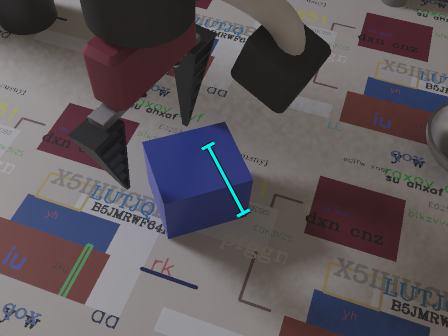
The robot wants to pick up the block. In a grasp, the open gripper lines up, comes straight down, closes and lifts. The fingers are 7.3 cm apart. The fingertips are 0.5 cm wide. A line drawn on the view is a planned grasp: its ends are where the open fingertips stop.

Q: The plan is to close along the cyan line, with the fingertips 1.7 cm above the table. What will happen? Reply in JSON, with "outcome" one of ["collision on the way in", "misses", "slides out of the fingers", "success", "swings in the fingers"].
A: {"outcome": "success"}
